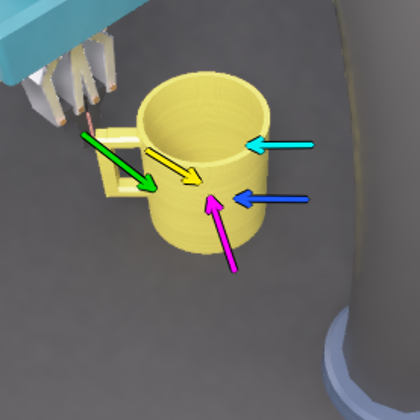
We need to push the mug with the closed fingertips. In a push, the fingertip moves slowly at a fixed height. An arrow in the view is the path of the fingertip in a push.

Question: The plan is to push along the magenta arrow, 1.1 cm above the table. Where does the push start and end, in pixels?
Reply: From (234, 270) to (210, 198)

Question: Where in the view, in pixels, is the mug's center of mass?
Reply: (196, 171)

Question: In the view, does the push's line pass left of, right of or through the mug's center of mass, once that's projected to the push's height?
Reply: Right of it

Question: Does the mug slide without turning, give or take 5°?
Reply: No.
